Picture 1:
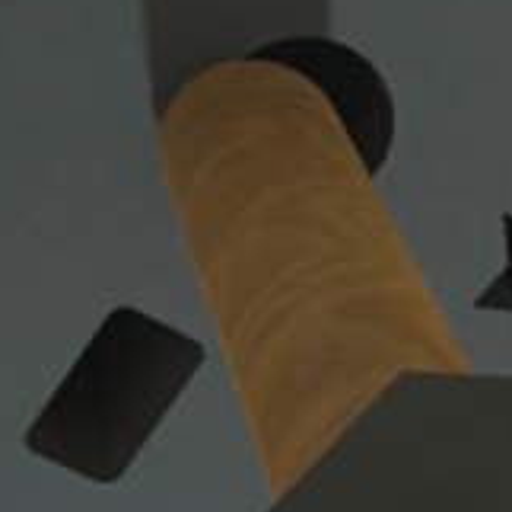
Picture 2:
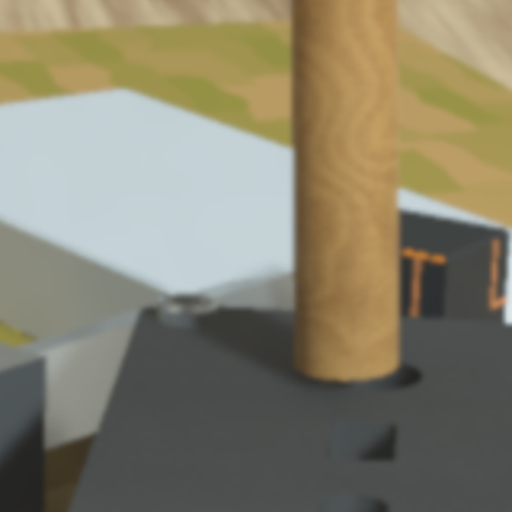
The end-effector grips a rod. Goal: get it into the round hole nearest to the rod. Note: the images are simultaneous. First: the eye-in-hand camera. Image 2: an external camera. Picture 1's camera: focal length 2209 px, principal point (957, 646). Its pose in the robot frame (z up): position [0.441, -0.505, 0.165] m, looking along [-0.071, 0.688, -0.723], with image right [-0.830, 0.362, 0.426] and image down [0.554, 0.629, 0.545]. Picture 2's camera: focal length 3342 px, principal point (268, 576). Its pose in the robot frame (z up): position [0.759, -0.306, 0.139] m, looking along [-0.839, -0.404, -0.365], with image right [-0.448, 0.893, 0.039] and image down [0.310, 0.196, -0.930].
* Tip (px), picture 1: (252, 147)
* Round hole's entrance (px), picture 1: (306, 123)
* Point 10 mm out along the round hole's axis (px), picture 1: (341, 186)
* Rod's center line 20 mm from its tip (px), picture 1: (307, 274)
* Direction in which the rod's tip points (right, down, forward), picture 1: [-0.39, -0.52, 0.76]
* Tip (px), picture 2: (346, 364)
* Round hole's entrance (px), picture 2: (370, 373)
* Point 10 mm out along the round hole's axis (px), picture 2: (375, 283)
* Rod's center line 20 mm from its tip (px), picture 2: (345, 180)
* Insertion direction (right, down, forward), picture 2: [-0.04, 0.93, 0.36]
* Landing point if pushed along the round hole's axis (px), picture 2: (345, 380)
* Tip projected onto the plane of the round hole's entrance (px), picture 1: (247, 137)

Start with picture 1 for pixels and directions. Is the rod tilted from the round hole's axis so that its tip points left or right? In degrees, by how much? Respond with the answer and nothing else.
1° right

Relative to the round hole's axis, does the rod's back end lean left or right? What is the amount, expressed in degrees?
1° left

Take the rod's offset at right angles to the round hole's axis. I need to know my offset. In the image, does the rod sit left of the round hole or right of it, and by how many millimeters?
Left of it, 3.6 mm

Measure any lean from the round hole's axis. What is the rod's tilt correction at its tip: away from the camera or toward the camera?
The tip needs 3° toward the camera.
